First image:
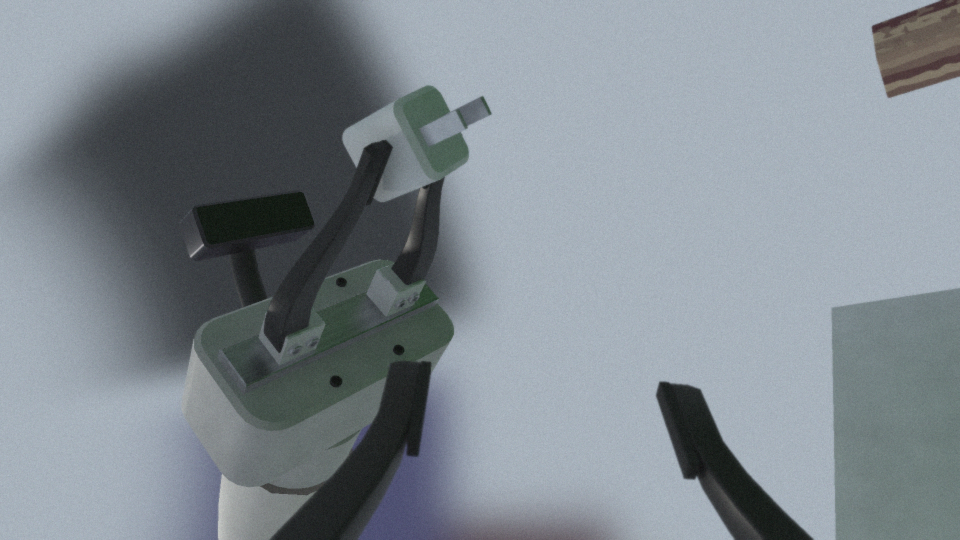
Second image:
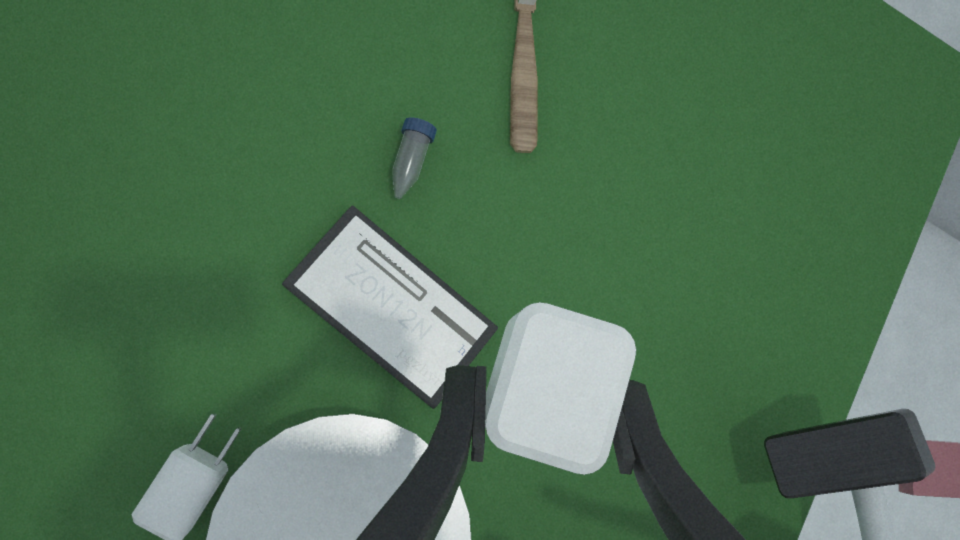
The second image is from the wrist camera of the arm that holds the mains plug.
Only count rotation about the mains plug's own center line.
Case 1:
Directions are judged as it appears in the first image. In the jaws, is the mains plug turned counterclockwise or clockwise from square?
counterclockwise
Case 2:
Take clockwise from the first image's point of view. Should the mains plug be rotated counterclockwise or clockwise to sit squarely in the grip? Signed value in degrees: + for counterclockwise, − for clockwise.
-12
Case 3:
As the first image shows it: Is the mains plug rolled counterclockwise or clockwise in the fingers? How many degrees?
12° counterclockwise
